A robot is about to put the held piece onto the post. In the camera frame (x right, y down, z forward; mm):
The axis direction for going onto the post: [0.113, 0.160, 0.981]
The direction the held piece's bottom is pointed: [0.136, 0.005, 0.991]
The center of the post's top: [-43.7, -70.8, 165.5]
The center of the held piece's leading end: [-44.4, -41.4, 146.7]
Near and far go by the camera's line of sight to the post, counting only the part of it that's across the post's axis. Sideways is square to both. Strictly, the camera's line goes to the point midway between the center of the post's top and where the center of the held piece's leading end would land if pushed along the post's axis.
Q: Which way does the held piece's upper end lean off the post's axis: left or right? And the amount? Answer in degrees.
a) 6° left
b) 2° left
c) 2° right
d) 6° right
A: a

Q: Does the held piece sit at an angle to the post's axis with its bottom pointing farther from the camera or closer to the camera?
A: Farther

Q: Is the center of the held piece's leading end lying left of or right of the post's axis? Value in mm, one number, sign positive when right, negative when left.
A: -18

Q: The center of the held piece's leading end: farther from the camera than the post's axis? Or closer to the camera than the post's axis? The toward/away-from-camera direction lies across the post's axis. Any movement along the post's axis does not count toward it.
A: Closer
